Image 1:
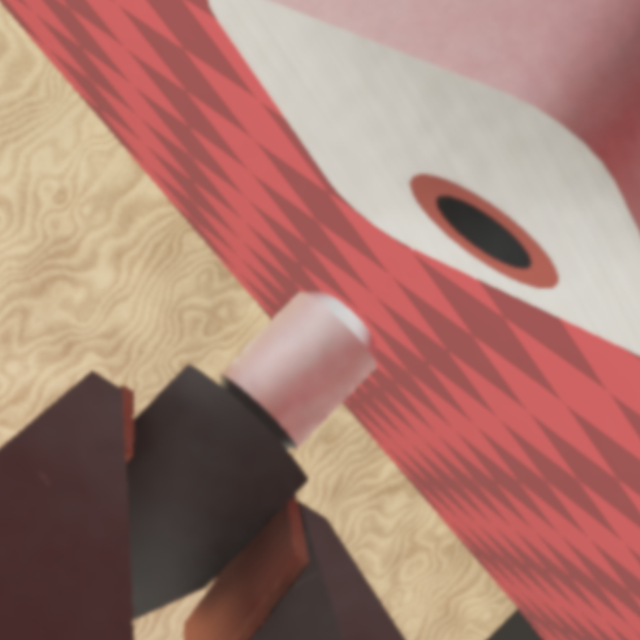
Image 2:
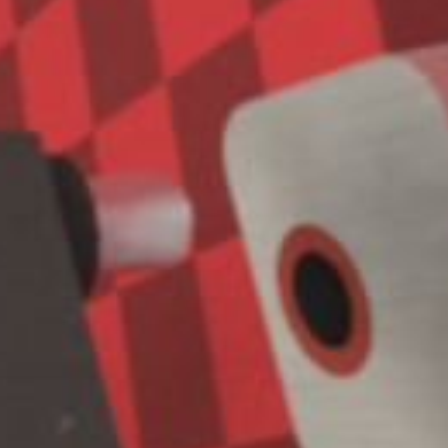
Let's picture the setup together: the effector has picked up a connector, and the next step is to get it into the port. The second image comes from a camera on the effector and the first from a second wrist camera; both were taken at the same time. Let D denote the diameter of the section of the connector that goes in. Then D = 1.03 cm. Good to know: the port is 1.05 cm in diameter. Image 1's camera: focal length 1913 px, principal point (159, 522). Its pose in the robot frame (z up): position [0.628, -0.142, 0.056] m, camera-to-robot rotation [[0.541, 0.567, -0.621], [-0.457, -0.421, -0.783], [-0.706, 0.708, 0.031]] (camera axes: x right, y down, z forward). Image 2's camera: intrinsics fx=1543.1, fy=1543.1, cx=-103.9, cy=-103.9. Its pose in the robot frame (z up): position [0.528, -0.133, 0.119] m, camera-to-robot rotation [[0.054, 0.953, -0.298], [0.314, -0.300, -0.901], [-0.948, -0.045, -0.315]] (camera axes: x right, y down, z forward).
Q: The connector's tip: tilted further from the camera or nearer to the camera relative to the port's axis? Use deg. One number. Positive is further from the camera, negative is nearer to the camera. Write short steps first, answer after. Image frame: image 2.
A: Tip at (174, 219)
10 mm back along its center line: (94, 226)
If it were straight, that would be at (94, 237)
The difference has a component of 2.5 px nearer to the camera
At about 4.14 px/mm, that's 2.5 / 4.14 = 0.6 mm
Its back end leans asin(0.6 / 10) = 3° that way, so its tip points further from the camera
Answer: 3
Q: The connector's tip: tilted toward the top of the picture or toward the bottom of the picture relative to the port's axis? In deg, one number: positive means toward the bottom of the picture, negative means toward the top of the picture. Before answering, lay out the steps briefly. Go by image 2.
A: Tip at (174, 219)
10 mm back along its center line: (94, 226)
If it were straight, that would be at (94, 237)
The difference has a component of 10.0 px toward the top of the picture
At about 9.61 px/mm, that's 10.0 / 9.61 = 1.0 mm
Its back end leans asin(1.0 / 10) = 6° that way, so its tip points toward the bottom of the picture
Answer: 6
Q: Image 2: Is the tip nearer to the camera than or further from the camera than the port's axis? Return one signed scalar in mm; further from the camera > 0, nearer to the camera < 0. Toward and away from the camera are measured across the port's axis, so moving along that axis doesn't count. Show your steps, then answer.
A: Image 2: tip at (174, 219), port at (322, 299)
Image 1: tip at (348, 319), port at (483, 232)
Let g be the gap along the axis, d the offset away from image 2's camera, and s the offset downward in image 2
s ≈ -11.7 mm
In image 2 it looks 12.5 mm out along the axis: 0.84 g + 0.55 d + 0.02 s = 12.5
In image 1 it looks -5.3 mm across the axis (right is positive): 0.61 d + 0.79 s = -5.3
Solving: g = 10.9 mm, d = 6.5 mm
Answer: 6.5
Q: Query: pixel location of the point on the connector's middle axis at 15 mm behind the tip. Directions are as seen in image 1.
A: (239, 430)
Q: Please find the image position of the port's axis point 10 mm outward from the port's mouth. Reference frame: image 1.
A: (417, 319)
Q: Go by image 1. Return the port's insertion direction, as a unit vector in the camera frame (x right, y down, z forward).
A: [0.60, -0.79, 0.08]
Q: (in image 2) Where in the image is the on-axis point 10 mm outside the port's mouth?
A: (242, 320)
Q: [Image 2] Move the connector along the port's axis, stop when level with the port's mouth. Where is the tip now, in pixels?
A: (258, 200)
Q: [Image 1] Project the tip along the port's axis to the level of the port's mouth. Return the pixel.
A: (416, 229)
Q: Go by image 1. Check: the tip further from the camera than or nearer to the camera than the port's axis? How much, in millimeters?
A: 12.4 mm further
